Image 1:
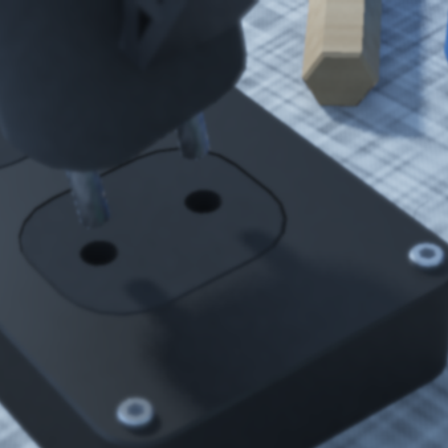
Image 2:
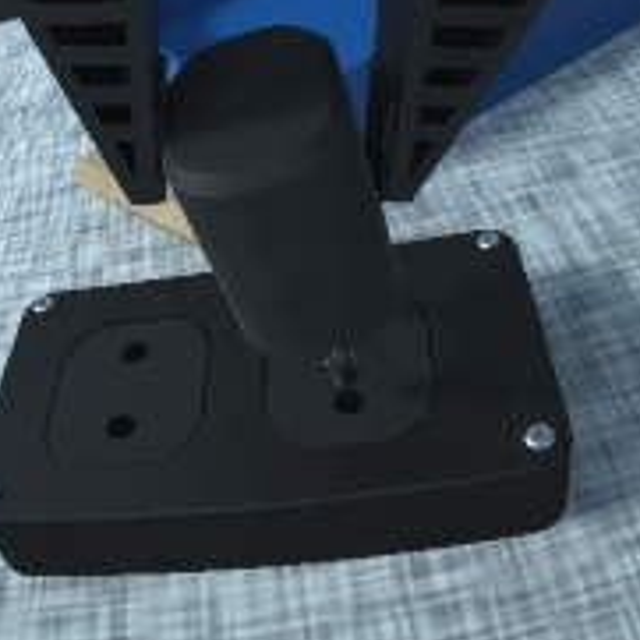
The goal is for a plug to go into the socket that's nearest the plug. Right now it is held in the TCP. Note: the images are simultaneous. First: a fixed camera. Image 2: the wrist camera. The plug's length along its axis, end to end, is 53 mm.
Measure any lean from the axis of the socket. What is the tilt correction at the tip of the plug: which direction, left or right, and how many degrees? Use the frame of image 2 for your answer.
Left, 6°
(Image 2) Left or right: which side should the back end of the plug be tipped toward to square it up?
Right
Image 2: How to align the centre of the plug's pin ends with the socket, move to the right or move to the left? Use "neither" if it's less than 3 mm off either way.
neither
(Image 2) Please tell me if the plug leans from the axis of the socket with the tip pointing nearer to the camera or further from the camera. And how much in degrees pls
further, 6 degrees
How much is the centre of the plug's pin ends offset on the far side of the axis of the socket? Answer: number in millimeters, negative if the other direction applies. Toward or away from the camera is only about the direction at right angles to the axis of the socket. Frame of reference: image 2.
-1
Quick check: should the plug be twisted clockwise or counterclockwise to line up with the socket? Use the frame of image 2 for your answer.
clockwise
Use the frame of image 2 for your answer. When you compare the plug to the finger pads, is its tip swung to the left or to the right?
right
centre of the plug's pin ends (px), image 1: (146, 185)
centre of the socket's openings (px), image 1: (151, 226)
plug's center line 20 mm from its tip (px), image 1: (119, 74)
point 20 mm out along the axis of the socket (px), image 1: (147, 118)
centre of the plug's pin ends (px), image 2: (339, 333)
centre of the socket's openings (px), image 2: (347, 362)
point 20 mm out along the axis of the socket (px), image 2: (330, 279)
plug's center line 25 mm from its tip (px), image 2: (302, 235)
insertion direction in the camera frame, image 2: [0.24, 0.84, 0.50]
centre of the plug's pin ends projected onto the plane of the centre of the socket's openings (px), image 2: (346, 364)
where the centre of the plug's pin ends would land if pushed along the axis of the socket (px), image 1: (148, 227)
